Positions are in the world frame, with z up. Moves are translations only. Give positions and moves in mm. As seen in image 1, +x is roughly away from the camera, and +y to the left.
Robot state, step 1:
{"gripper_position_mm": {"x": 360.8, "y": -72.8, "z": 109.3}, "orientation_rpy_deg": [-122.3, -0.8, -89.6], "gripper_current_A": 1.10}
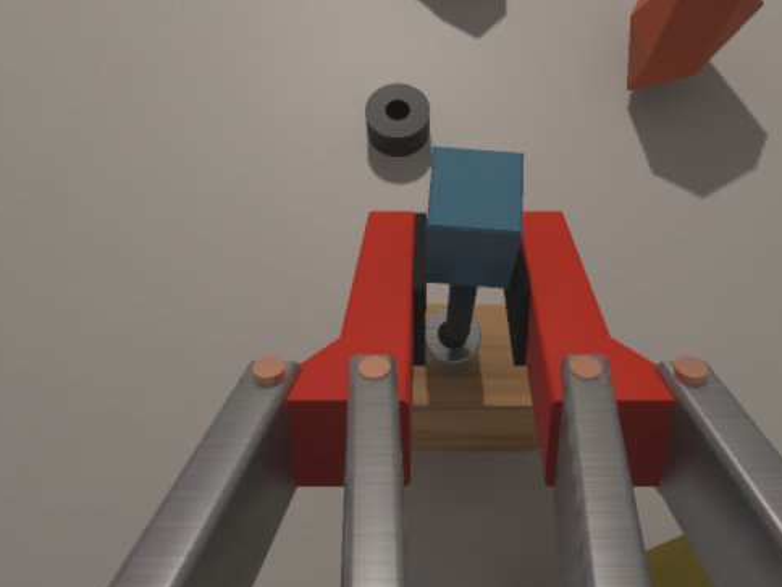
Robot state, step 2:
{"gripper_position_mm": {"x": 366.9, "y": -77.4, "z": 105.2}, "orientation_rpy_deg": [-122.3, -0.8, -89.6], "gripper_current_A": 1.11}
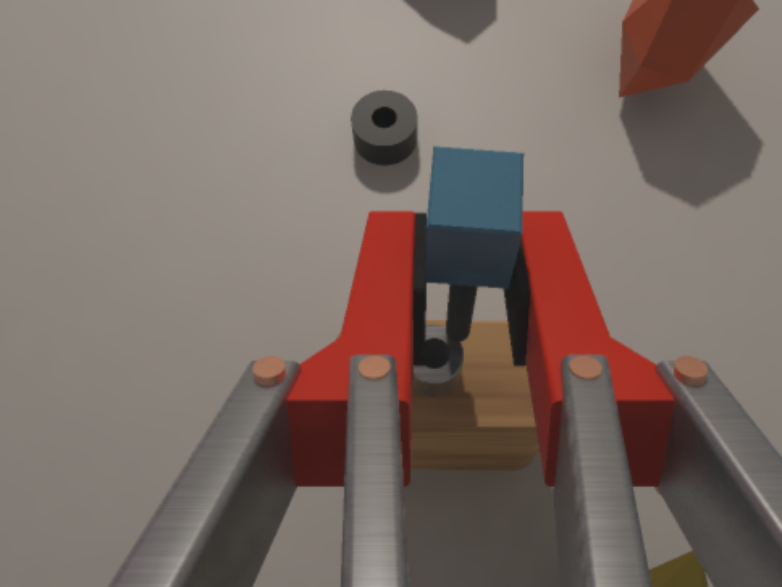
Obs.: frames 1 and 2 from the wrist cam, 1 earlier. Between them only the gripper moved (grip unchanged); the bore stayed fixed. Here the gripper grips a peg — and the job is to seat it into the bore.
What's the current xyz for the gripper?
{"x": 366.9, "y": -77.4, "z": 105.2}
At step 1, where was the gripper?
{"x": 360.8, "y": -72.8, "z": 109.3}
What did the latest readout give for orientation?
[-122.3, -0.8, -89.6]
